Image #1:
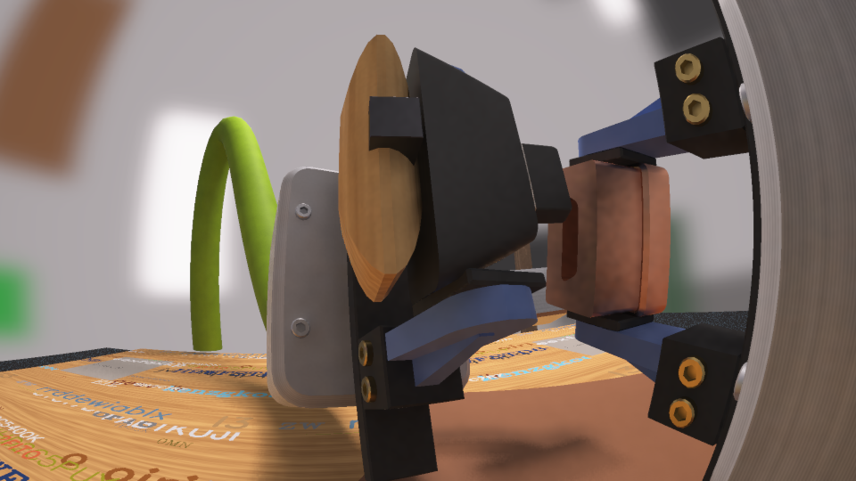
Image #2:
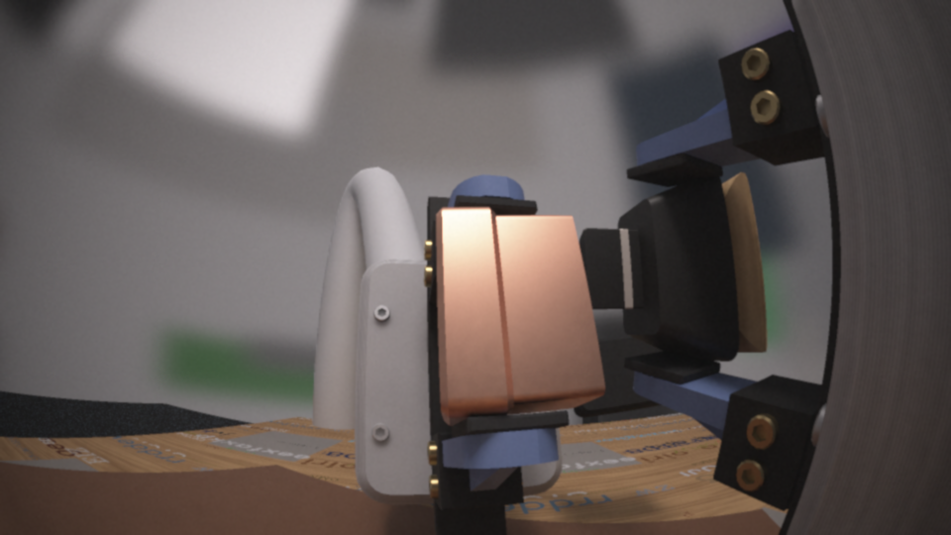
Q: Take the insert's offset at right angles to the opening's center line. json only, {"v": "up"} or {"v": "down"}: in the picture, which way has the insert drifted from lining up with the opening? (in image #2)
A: {"v": "up"}
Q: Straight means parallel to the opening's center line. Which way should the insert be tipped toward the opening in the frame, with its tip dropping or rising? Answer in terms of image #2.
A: dropping
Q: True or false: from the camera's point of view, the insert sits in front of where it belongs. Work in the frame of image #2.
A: False
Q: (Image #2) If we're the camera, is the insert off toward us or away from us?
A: away from us
